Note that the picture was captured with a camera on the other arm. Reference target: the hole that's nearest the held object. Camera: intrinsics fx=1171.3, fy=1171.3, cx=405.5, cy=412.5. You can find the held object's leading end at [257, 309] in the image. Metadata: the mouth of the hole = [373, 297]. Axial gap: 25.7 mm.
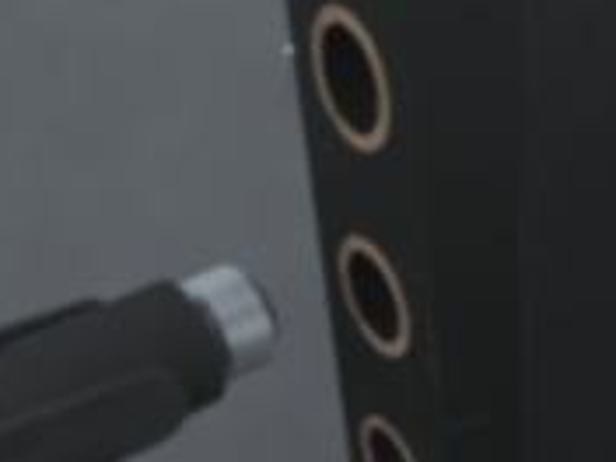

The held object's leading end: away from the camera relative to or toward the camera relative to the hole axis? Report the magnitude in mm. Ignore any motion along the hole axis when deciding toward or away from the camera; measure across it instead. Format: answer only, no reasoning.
Toward, 9.3 mm
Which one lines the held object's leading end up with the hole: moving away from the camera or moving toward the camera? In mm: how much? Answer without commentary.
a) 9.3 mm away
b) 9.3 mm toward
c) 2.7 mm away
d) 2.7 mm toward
a
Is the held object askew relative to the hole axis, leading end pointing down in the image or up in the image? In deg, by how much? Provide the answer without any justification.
Up, 3 degrees
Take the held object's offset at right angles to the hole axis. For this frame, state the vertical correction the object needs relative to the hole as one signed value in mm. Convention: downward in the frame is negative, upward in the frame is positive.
-5.9 mm
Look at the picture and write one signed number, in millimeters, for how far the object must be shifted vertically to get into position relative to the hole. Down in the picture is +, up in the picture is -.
+5.9 mm
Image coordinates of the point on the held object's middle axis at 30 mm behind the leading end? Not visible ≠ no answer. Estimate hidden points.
[104, 380]
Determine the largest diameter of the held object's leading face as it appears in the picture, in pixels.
75 px
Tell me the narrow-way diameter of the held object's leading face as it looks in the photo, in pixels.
30 px
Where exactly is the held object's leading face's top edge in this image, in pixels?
[241, 275]
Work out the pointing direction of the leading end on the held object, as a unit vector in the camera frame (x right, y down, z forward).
[0.77, -0.43, 0.47]
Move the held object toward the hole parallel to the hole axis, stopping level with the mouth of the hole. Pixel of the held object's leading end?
[380, 260]
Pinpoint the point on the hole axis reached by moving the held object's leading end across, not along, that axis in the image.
[255, 346]
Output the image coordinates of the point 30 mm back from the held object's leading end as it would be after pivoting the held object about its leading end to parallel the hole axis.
[97, 374]
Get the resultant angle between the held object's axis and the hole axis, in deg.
6 degrees
